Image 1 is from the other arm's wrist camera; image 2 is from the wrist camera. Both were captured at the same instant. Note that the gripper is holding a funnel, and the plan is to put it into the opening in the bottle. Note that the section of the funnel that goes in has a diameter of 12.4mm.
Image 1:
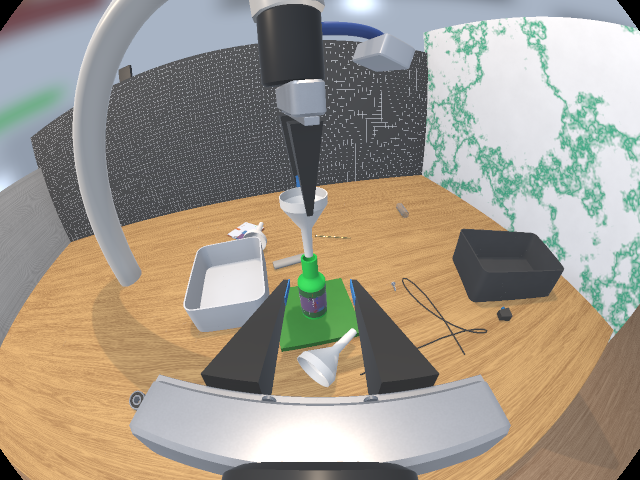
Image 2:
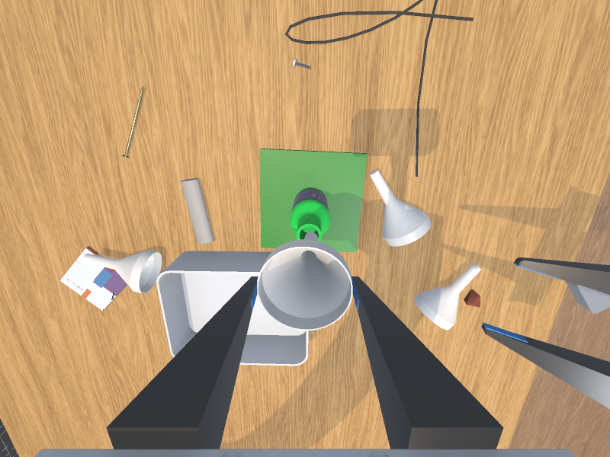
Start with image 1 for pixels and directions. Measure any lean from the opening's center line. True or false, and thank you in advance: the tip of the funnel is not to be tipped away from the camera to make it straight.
False

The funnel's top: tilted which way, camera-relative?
Away from the camera.

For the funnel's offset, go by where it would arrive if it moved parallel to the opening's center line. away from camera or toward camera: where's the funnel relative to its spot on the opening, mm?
toward camera, 2 mm

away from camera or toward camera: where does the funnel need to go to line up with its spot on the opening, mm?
away from camera, 2 mm
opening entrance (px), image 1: (308, 257)
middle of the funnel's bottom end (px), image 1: (308, 255)
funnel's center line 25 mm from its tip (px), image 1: (307, 237)
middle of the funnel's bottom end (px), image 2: (311, 237)
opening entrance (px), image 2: (309, 235)
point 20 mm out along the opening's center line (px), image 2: (308, 245)
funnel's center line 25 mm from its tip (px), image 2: (309, 250)
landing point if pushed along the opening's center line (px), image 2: (311, 235)
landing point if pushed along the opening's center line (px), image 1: (309, 258)

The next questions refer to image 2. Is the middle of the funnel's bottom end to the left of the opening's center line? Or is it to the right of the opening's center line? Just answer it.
right
